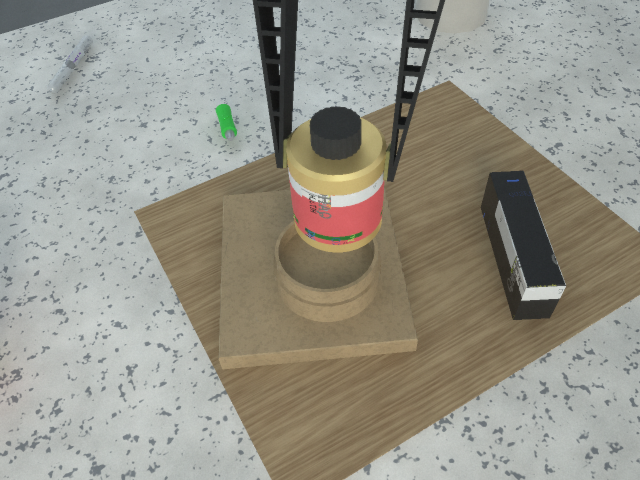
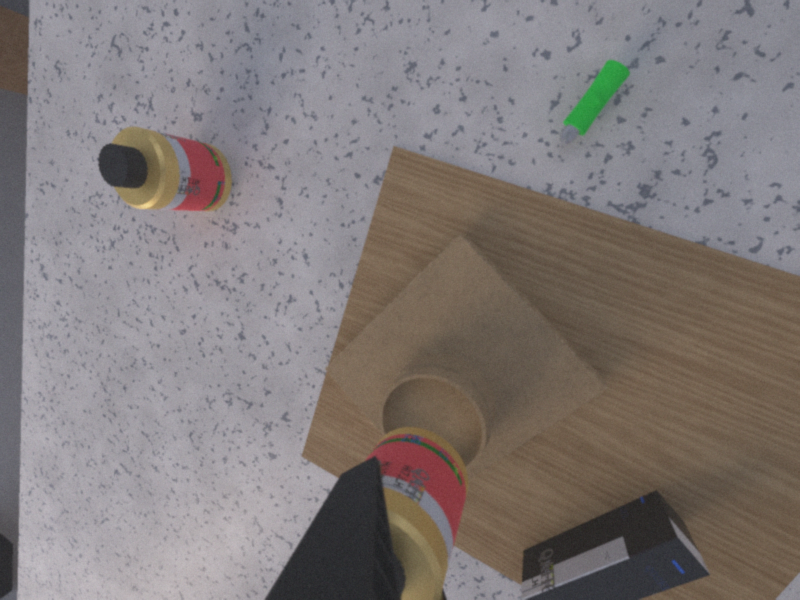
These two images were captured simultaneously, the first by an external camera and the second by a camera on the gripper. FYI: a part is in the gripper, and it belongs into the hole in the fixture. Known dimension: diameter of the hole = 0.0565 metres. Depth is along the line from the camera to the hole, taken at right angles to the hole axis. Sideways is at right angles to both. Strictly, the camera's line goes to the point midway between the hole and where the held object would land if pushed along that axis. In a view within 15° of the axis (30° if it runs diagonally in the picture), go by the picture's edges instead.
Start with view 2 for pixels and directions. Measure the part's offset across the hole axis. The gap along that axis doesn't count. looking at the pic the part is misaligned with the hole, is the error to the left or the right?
to the right
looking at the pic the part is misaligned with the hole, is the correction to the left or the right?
to the left
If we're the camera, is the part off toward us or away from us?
away from us
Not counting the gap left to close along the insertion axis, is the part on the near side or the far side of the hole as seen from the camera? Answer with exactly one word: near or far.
far
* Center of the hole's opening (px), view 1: x=326, y=249
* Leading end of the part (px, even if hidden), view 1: x=337, y=220
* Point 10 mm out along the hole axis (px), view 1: x=325, y=238
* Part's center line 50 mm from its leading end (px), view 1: x=336, y=151
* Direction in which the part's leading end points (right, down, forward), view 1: [0.04, 0.63, 0.77]
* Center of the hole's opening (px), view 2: x=429, y=426
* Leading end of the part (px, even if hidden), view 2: x=419, y=470
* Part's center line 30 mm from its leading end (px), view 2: x=398, y=515
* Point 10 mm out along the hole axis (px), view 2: x=424, y=436
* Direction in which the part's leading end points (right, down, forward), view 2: [0.33, -0.19, 0.92]
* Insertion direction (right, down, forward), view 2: [0.33, -0.19, 0.92]
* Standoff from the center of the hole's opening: 28.5 mm
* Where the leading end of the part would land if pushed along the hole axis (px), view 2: x=434, y=439
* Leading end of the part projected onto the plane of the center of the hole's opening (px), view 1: x=338, y=252
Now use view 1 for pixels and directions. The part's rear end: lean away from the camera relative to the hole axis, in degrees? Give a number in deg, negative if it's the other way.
0.0
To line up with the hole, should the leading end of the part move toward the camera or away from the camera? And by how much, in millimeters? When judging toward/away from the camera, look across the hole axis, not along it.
Away, 2.9 mm
